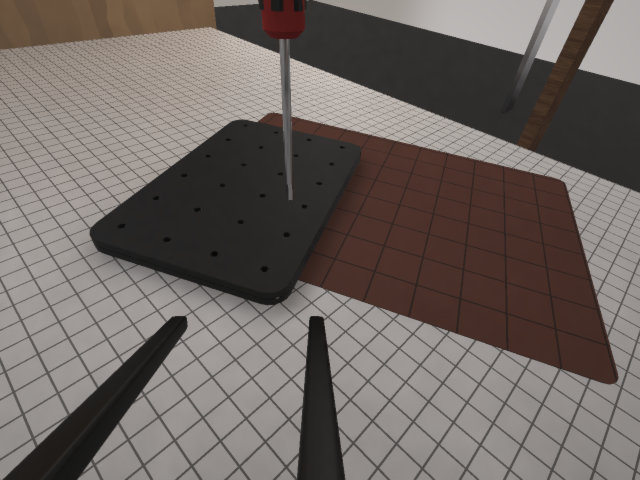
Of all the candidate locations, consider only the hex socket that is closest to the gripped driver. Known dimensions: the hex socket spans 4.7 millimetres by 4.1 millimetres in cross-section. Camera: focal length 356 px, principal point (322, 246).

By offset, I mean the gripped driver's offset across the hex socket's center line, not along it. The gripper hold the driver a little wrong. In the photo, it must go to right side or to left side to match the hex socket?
Left side
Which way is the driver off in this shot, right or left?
It's off to the right.
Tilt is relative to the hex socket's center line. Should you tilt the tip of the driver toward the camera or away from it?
away
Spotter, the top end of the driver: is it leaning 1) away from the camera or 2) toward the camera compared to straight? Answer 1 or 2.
1
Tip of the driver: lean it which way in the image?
Left
